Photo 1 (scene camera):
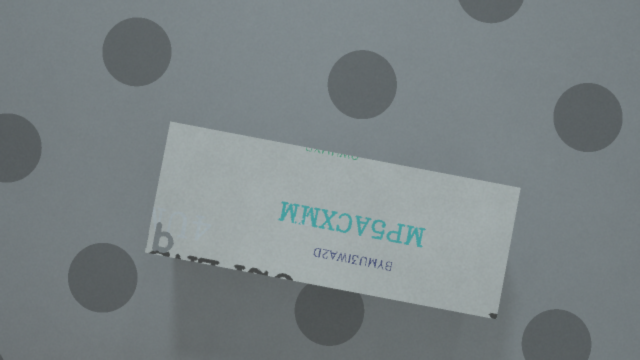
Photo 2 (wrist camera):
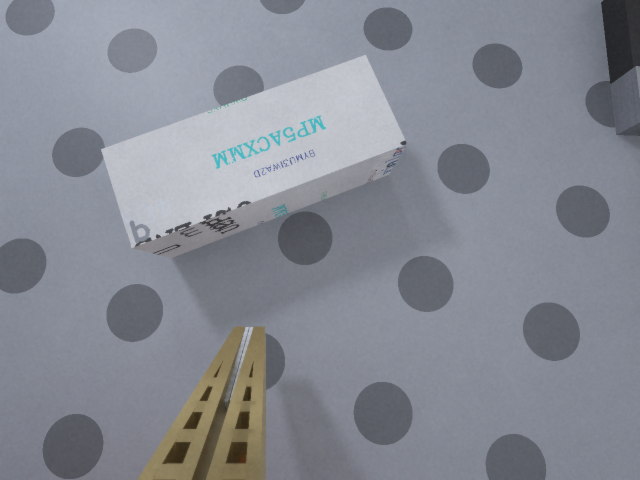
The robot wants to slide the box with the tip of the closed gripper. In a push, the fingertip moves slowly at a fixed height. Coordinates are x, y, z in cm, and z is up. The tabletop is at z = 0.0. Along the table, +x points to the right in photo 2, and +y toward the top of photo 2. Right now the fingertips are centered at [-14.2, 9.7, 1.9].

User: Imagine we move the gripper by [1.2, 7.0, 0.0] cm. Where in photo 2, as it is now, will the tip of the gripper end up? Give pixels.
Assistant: [287, 152]

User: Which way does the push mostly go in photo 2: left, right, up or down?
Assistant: up

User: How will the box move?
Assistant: It slides, and turns counterclockwise by about 15° (seen from above).

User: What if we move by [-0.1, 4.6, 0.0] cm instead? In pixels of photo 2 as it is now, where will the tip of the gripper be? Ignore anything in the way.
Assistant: [252, 209]

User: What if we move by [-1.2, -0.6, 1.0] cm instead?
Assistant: [208, 353]
